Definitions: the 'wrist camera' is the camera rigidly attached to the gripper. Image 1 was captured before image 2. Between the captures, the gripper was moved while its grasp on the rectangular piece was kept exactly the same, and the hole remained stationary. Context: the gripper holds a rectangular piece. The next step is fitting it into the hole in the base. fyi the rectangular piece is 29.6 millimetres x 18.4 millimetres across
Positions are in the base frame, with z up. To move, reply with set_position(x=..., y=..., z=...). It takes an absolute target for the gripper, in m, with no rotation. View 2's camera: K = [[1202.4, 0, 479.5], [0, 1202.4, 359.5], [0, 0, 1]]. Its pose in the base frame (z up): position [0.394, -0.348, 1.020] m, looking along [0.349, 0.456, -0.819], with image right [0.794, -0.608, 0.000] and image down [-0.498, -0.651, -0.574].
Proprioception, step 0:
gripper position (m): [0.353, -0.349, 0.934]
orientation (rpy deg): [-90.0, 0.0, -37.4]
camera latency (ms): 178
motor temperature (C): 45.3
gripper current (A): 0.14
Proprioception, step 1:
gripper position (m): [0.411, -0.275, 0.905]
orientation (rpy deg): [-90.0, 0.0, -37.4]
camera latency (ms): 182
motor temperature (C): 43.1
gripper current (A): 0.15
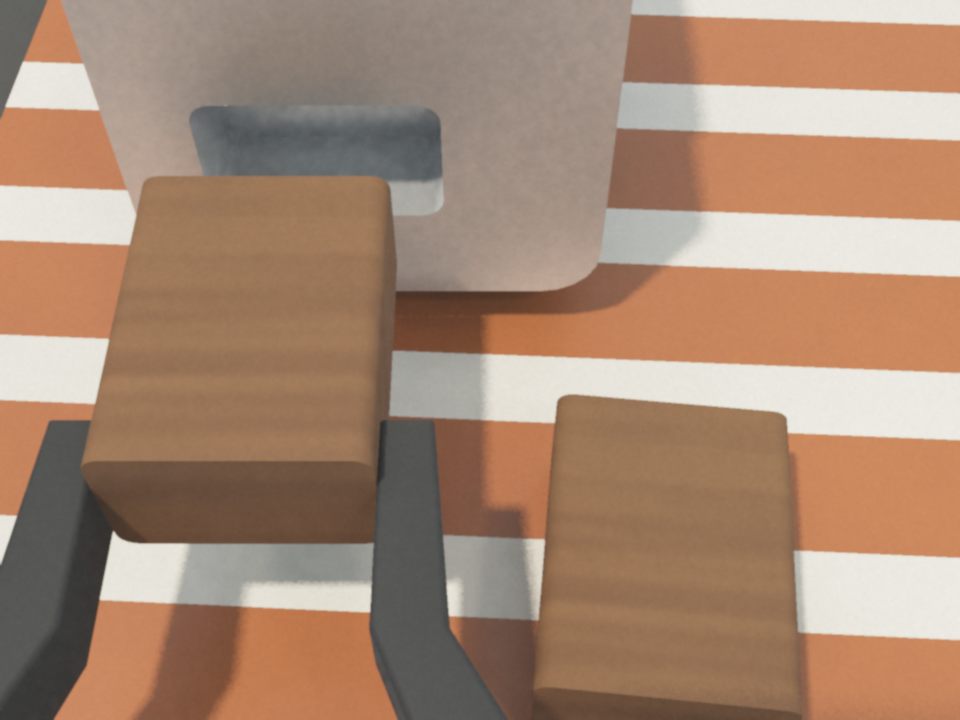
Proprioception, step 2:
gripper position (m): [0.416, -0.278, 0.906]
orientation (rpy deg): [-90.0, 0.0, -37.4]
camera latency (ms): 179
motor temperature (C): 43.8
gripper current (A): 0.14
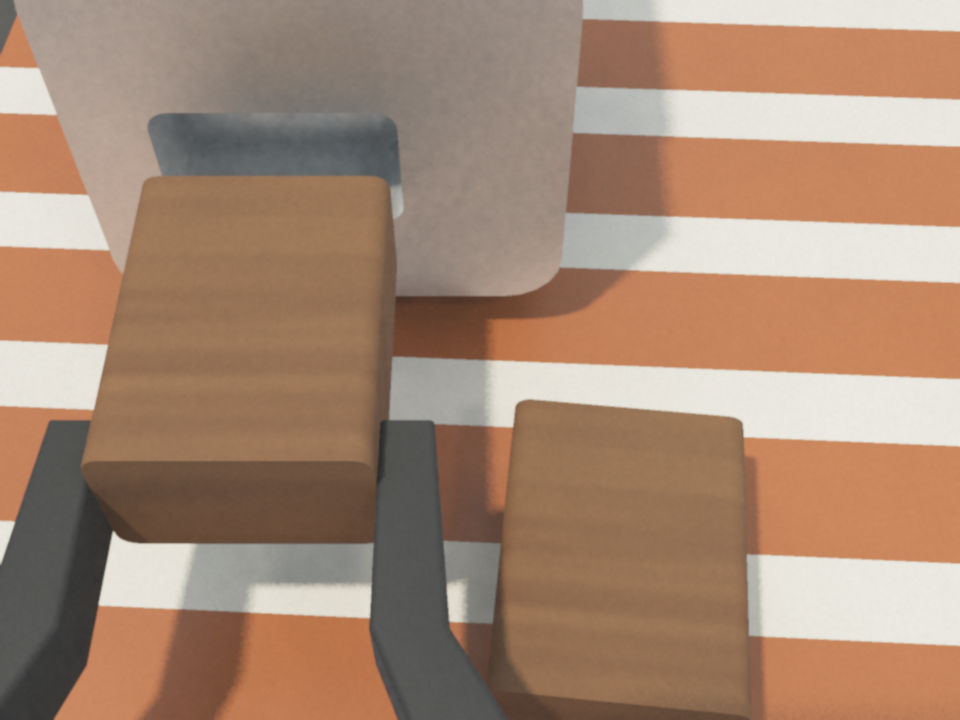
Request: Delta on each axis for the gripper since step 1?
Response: [0.005, -0.003, 0.001]

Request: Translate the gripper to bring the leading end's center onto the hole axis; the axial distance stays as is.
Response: set_position(x=0.416, y=-0.278, z=0.906)
